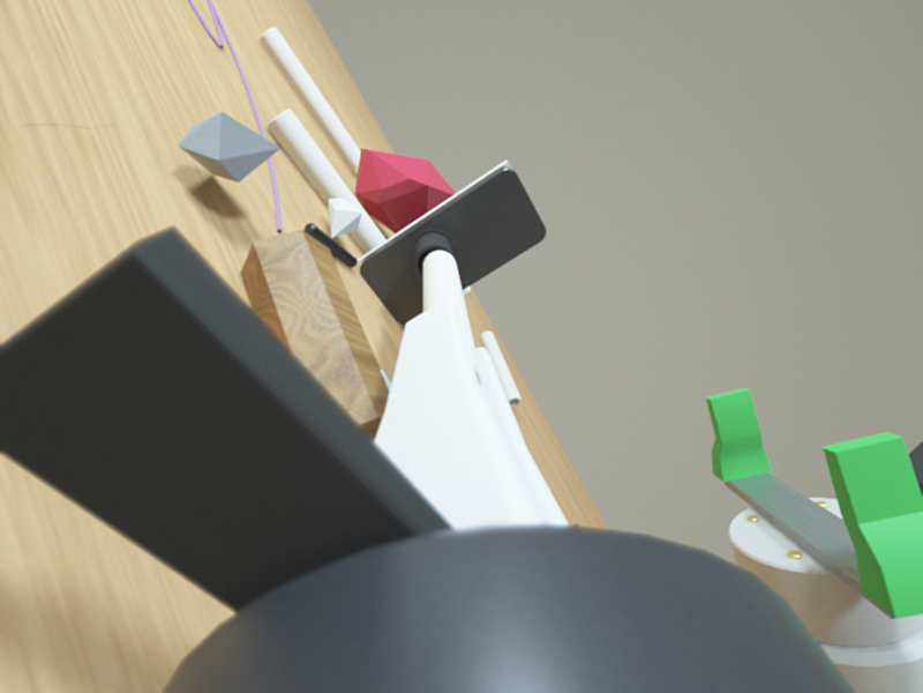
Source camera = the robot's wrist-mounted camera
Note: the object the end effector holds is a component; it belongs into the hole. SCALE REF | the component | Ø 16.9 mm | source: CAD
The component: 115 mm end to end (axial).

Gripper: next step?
Shift the component 2.8 mm left and 1.2 mm farther from the camera. Then push it straight in.
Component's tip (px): [439, 267]
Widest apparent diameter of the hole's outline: 34 px
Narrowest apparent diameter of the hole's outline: 33 px
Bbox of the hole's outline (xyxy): [417, 248, 451, 281]
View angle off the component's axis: 17 degrees
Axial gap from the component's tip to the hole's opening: 8.3 mm
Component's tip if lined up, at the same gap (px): [434, 270]
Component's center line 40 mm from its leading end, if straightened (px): [442, 294]
